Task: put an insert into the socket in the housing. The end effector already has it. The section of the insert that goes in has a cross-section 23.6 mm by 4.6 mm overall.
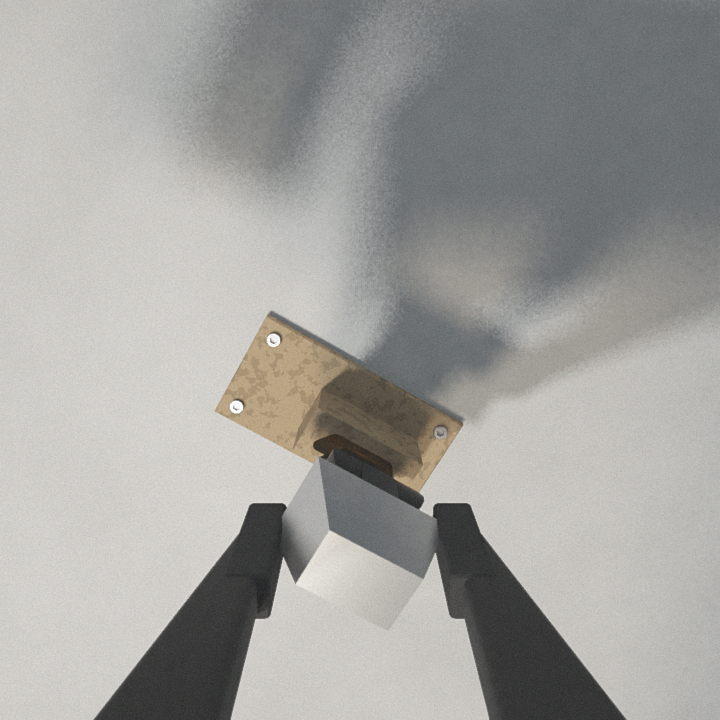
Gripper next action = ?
It's lined up and straight, so slide it straight in.
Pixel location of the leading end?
(359, 461)
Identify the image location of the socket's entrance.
(357, 458)
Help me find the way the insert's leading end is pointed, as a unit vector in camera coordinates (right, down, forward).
[0.00, -0.24, 0.97]
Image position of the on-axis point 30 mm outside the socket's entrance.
(357, 509)
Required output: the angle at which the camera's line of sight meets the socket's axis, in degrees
23°
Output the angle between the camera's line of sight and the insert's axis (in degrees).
23°
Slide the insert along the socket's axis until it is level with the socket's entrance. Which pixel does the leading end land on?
(359, 460)
